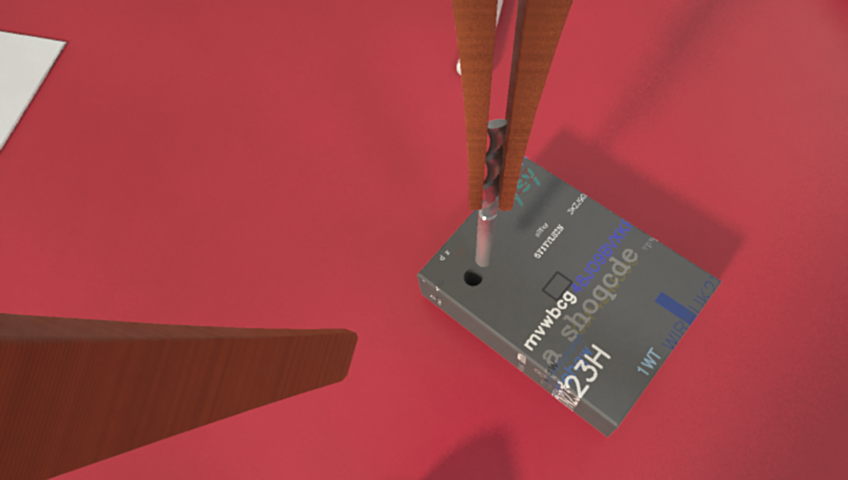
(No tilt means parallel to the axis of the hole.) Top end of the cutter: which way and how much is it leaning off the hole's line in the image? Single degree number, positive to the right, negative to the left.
3°

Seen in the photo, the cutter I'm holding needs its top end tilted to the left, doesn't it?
Yes

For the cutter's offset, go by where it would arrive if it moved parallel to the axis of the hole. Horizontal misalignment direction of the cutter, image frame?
right
